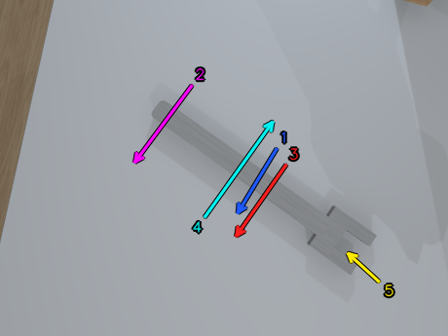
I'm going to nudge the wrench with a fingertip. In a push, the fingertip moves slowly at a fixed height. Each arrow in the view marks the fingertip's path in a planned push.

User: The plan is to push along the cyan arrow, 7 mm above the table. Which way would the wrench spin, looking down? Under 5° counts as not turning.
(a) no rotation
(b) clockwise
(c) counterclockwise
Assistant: b

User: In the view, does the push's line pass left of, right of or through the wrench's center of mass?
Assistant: Left of it

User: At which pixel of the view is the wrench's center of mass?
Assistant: (266, 186)

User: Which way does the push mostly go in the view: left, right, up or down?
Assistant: up

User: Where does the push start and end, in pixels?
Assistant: From (205, 216) to (272, 122)
